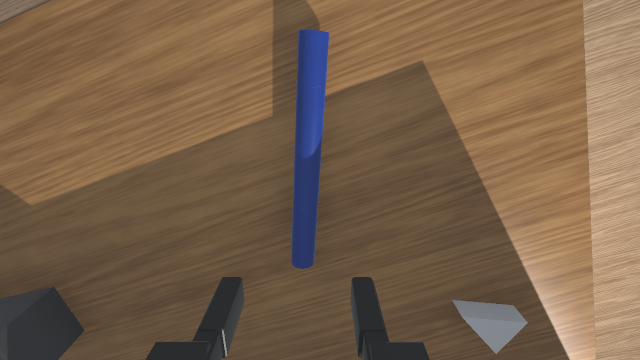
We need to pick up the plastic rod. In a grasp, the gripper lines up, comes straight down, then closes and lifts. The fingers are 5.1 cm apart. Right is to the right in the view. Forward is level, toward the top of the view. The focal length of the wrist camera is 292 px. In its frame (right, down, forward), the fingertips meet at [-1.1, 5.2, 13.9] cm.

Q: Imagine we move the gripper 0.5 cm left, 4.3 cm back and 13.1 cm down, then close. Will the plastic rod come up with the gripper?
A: Yes

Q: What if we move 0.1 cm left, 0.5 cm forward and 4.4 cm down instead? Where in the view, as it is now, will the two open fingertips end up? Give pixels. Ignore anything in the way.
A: [259, 232] and [342, 233]

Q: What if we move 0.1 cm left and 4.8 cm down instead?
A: [260, 236] and [341, 236]

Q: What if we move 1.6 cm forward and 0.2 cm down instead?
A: [241, 260] and [351, 260]

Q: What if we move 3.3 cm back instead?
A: [249, 341] and [348, 341]

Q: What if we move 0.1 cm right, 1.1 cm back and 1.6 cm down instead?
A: [255, 285] and [349, 286]

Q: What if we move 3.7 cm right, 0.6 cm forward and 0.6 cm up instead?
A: [322, 289] and [435, 289]

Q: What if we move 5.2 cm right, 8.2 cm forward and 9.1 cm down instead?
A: [343, 95] and [419, 95]
